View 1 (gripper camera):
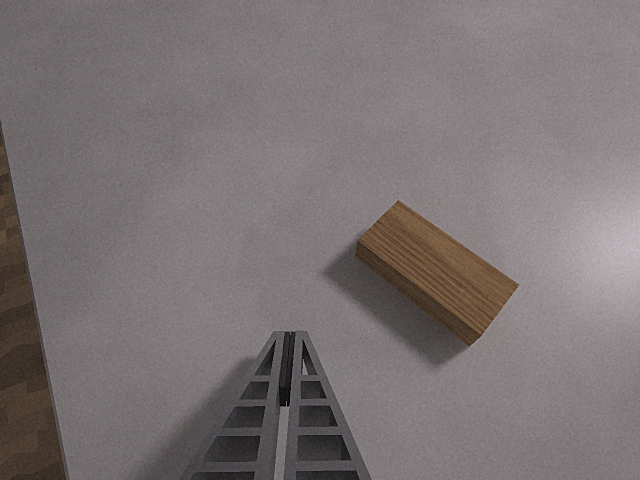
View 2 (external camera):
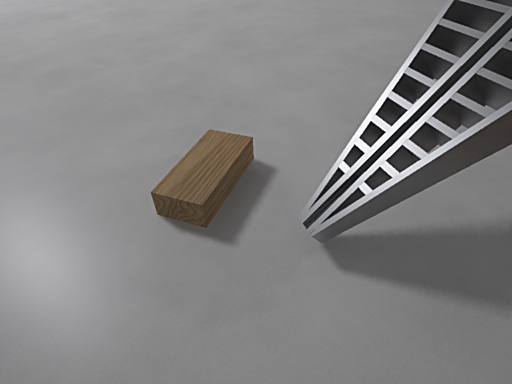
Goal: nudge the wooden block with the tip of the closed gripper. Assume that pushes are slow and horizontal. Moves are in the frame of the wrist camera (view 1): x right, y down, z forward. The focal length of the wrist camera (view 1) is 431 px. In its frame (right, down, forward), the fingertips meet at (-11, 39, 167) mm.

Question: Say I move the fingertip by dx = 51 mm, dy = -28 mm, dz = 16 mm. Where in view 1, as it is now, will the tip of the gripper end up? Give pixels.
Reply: (413, 265)

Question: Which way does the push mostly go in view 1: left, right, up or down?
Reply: right

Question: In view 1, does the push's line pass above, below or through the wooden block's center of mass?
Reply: Above it

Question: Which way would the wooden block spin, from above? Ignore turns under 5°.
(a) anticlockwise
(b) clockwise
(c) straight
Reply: b
